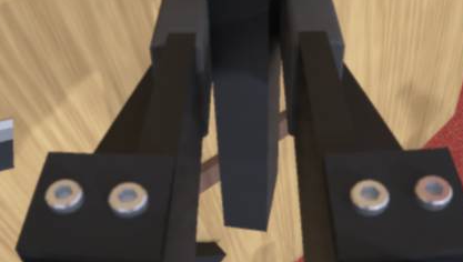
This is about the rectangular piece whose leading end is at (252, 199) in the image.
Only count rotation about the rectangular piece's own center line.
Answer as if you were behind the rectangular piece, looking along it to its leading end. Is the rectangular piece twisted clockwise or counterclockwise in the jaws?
Clockwise
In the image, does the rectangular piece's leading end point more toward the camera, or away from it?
Away
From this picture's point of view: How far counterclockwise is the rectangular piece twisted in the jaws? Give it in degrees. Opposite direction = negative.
-11
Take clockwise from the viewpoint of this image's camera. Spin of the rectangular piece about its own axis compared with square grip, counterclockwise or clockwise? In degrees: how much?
Clockwise, 11 deg
